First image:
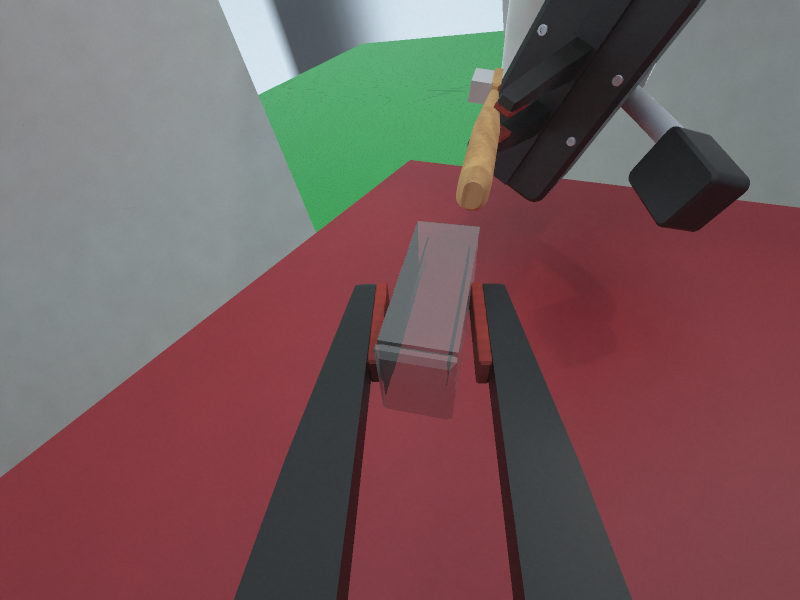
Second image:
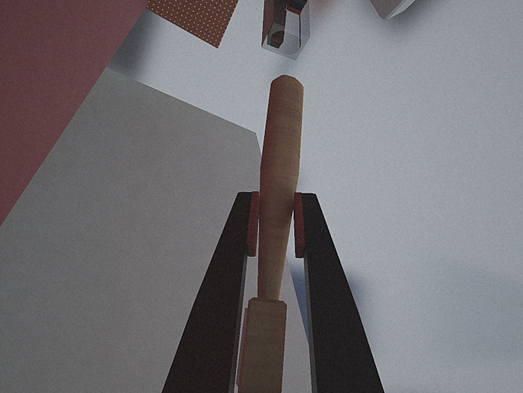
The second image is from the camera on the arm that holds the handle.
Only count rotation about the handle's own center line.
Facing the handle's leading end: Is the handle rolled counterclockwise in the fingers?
yes

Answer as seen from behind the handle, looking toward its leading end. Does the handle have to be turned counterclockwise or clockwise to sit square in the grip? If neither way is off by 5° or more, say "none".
counterclockwise

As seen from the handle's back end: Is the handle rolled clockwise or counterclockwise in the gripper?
clockwise

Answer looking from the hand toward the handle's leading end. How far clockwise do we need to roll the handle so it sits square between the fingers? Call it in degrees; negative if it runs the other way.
-17
